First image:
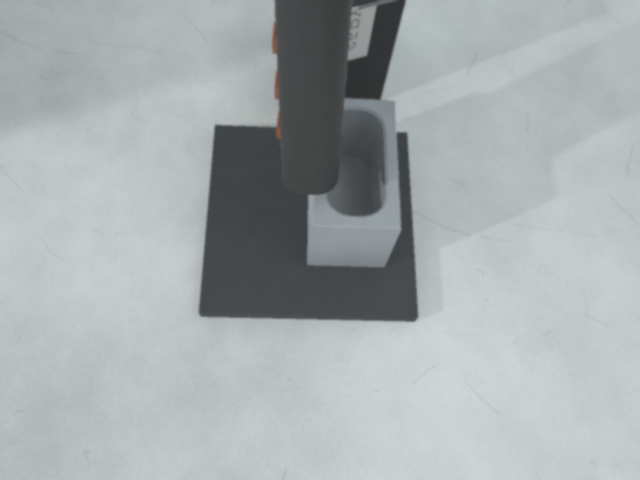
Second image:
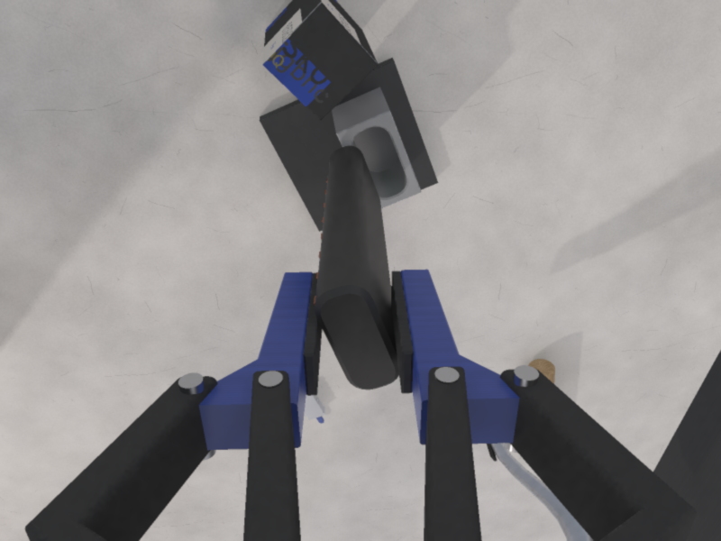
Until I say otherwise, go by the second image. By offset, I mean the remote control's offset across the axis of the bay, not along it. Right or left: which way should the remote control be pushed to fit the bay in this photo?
It should be pushed to the right.
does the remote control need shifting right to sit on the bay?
yes
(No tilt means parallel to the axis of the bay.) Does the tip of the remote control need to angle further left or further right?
Further left
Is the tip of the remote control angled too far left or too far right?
Too far right
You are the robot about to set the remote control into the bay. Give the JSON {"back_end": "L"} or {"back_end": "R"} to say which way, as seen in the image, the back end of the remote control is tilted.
{"back_end": "L"}
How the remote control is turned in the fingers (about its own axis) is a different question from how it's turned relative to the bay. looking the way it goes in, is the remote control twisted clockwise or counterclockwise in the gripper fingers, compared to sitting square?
counterclockwise
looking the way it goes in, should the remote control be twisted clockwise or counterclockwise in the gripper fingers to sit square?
clockwise
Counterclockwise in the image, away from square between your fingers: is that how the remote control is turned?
Yes
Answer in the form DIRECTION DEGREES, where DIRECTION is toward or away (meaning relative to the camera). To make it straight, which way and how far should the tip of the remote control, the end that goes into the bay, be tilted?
toward 8
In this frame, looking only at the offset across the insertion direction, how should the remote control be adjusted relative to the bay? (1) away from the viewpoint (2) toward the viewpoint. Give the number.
2
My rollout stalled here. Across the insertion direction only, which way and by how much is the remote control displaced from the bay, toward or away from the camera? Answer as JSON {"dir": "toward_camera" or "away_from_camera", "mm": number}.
{"dir": "away_from_camera", "mm": 1.9}
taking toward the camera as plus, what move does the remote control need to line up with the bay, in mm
+1.9 mm
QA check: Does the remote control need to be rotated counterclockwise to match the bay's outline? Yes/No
Yes
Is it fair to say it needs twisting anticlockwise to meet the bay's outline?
Yes
